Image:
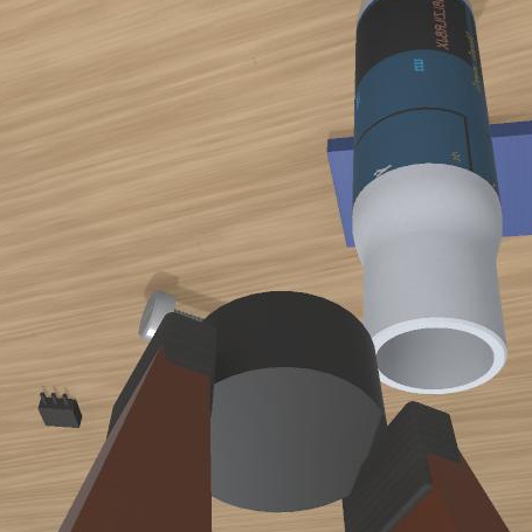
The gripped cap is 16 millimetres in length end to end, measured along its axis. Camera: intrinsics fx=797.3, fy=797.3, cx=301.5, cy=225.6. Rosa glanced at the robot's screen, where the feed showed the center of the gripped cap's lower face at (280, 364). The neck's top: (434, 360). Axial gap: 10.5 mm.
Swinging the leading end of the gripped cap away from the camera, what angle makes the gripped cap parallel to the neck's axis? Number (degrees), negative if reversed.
-15
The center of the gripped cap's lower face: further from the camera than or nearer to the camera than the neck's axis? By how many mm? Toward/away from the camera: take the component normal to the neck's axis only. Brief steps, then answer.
Leading end at (280, 364), neck at (434, 360)
Gap along the axis ≈ 10.5 mm
Pushed straight on, it lands at (285, 309)
Its miss has a component of 48.3 px nearer to the camera
Scale that way ≈ 3.22 px/mm
Offset = 48.3 / 3.22 = 15.0 mm
Answer: Nearer, 15.0 mm
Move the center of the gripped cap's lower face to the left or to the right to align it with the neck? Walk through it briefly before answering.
Leading end at (280, 364), neck at (434, 360)
Gap along the axis ≈ 10.5 mm
Pushed straight on, it lands at (285, 309)
Its miss has a component of 149.4 px to the left
Scale that way ≈ 5.88 px/mm
Offset = 149.4 / 5.88 = 25.4 mm
Answer: Right
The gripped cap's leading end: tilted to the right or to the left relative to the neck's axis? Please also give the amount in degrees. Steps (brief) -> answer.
Leading end at (280, 364)
10 mm back along its center line: (281, 413)
If it were straight, that would be at (275, 423)
The difference has a component of 7.0 px to the right
At about 6.78 px/mm, that's 7.0 / 6.78 = 1.0 mm
Its rear end leans asin(1.0 / 10) = 6° that way, so its leading end points to the left
Answer: Left, 6 degrees
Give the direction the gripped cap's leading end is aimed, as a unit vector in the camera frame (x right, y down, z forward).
[-0.03, -0.56, 0.83]
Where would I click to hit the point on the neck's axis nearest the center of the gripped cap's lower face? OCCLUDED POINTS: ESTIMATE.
(437, 414)
